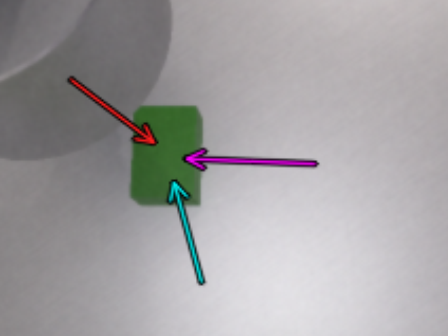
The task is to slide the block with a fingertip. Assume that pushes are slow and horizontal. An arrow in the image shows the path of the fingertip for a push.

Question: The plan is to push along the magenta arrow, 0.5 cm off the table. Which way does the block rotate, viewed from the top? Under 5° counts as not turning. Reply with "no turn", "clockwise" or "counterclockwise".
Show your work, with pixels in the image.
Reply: The push goes from [315, 163] to [186, 158].
In the image, it goes mostly left.
The center of mass is at [167, 156].
The push's line passes through the center of mass.
Pushing left, through the center of mass, slides it with almost no turn.
Answer: no turn
